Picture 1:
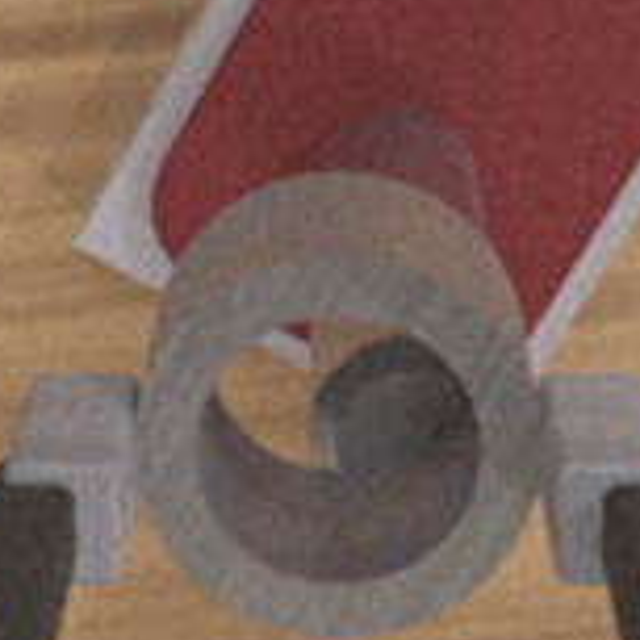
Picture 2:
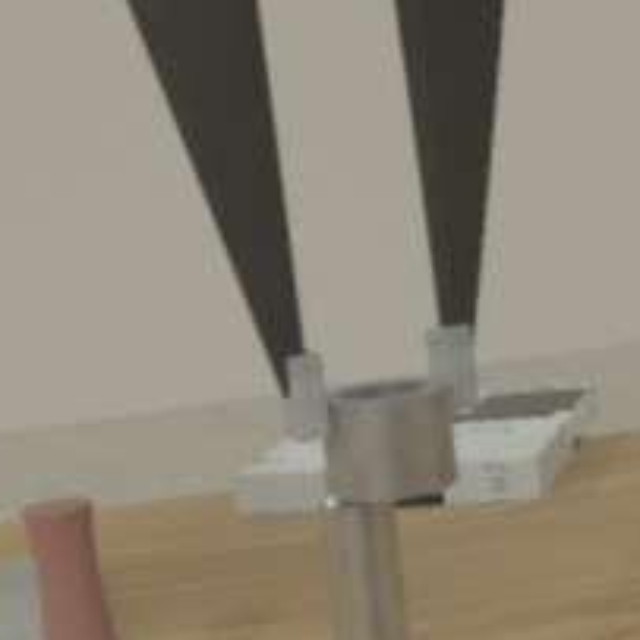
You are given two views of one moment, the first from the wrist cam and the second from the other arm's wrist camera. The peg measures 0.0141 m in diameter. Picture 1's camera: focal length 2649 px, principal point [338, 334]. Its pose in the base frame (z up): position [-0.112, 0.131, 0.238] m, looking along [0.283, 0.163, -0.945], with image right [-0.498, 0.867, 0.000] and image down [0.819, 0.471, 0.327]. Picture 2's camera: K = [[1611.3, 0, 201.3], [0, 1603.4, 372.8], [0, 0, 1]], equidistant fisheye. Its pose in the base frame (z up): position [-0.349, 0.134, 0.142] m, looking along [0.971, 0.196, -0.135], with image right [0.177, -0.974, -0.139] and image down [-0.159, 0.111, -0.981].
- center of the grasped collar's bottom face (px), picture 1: [338, 349]
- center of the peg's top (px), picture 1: [415, 445]
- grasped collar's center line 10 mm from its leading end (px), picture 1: [338, 404]
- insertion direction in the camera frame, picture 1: [0.00, -0.33, 0.95]
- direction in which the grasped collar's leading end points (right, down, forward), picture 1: [0.00, -0.33, 0.95]
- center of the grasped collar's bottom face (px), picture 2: [394, 486]
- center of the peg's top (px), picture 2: [354, 487]
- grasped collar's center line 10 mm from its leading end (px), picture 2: [387, 433]
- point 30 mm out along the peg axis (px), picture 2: [333, 328]
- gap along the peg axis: 0.2 mm
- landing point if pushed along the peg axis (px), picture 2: [394, 487]
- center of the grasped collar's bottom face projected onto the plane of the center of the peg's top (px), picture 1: [338, 348]
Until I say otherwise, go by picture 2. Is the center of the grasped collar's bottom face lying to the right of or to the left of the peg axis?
right
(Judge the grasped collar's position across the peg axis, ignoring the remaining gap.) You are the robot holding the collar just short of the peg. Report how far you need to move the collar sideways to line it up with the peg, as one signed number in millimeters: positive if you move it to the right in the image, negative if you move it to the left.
-7.3 mm
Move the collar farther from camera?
Yes
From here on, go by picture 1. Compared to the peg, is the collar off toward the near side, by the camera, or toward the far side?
Toward the near side, 6.9 mm.
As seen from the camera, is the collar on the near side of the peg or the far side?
near
